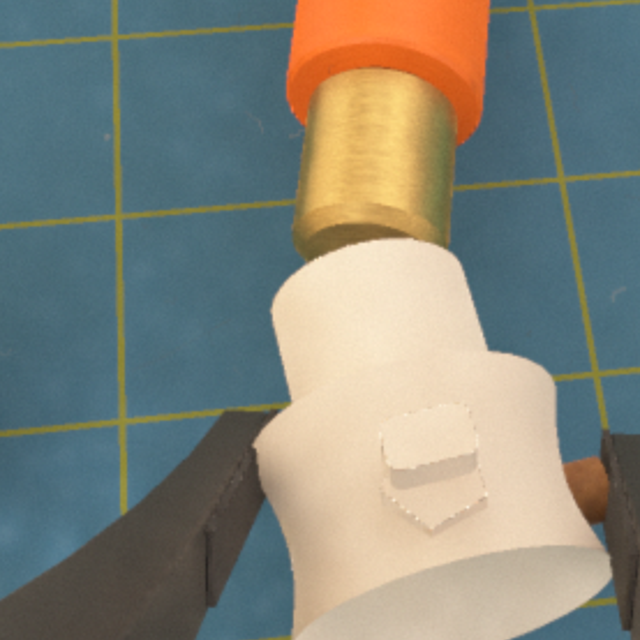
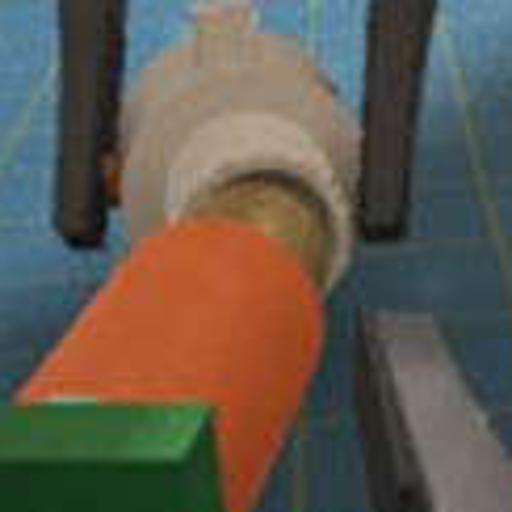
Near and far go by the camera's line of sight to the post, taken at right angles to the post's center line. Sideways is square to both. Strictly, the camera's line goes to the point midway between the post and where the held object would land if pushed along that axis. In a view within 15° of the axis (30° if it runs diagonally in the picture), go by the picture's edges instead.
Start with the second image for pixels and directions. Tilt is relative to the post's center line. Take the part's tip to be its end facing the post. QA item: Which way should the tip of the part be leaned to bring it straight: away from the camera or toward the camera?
The tip should be leaned 9° away from the camera.
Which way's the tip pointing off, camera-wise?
Toward the camera.
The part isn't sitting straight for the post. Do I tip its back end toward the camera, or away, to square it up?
Toward
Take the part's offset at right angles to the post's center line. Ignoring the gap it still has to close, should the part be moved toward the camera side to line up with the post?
Yes
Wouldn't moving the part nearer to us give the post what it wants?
Yes
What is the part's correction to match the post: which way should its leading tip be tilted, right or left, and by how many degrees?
Left, 16 degrees
